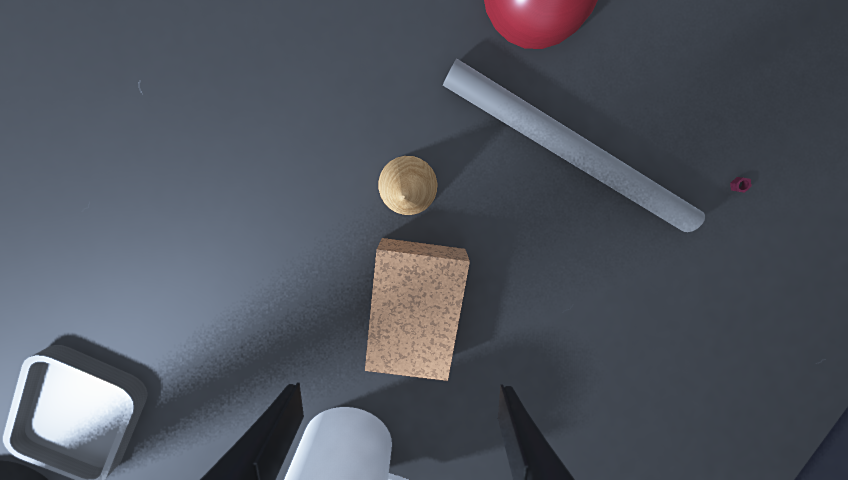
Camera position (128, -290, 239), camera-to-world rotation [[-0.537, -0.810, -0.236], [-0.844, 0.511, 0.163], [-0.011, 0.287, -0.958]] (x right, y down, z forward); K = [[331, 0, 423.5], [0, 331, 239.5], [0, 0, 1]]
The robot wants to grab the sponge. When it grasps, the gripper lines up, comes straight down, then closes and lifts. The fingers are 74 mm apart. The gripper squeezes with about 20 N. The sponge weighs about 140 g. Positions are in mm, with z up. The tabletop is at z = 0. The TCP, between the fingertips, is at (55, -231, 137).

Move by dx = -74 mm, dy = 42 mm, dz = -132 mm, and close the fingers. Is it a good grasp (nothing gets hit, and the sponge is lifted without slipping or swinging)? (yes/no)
no

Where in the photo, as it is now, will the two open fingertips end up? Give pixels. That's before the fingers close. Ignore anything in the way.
(375, 364) and (464, 365)

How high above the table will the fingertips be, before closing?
5 mm

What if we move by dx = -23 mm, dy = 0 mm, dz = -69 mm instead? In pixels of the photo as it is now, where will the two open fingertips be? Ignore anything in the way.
(369, 339) and (494, 340)

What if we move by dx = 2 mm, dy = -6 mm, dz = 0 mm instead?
(311, 389) and (511, 391)

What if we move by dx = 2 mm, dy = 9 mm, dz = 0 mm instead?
(279, 406) and (474, 408)

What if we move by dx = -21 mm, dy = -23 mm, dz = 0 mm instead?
(384, 412) and (579, 414)

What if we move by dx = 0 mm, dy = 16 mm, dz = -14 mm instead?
(284, 391) and (458, 393)

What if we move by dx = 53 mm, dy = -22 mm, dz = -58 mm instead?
(313, 218) and (463, 219)
